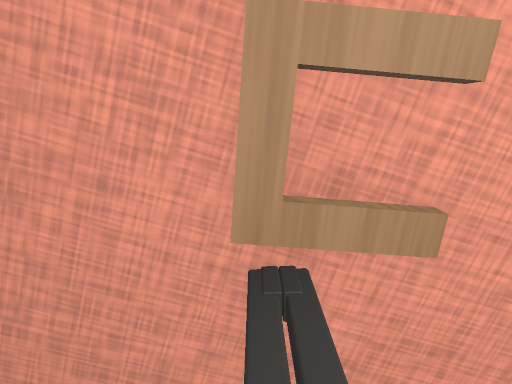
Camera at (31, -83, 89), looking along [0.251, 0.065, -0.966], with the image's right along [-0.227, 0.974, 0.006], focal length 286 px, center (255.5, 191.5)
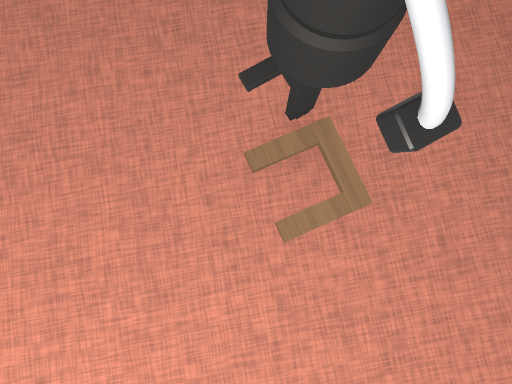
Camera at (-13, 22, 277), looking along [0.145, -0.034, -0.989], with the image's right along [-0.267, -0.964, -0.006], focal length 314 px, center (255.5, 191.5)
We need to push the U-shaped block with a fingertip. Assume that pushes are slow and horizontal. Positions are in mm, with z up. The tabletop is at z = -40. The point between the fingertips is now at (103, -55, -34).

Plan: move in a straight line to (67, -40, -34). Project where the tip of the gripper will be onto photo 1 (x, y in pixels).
(328, 217)

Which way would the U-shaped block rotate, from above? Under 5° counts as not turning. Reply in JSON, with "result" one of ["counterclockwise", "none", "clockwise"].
{"result": "counterclockwise"}

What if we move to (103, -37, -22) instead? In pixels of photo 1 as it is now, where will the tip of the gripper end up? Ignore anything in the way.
(318, 300)

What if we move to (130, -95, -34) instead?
(187, 308)
